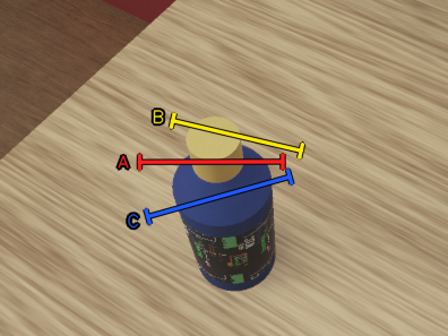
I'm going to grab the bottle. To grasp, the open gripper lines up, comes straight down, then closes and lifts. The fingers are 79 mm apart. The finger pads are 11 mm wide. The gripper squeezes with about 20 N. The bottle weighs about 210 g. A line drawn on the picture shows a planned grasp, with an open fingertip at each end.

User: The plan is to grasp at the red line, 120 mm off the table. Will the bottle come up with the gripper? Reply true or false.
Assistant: true
